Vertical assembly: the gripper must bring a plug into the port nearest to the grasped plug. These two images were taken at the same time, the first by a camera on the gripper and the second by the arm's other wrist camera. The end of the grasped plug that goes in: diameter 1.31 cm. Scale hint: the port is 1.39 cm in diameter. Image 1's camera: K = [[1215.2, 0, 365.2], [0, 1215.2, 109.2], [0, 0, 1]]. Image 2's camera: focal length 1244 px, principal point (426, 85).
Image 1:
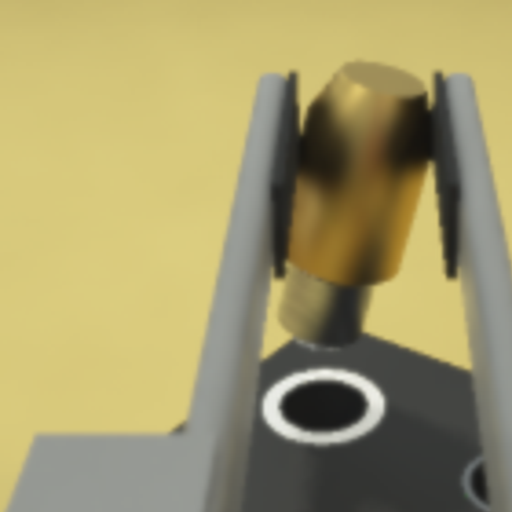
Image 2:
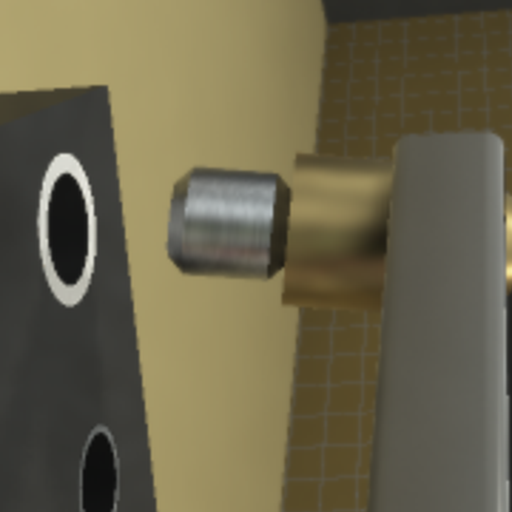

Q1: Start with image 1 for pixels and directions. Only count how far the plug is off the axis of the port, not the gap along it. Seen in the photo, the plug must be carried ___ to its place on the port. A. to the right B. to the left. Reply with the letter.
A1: A
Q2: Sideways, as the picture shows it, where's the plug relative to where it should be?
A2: Too far left
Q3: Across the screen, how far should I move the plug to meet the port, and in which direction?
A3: 1 mm to the right
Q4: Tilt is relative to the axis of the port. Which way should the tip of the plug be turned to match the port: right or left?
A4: Right
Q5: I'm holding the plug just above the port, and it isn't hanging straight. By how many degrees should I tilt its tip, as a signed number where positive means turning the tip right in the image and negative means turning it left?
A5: 14°
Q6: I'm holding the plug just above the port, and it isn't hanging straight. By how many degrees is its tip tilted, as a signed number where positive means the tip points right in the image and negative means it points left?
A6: -14°
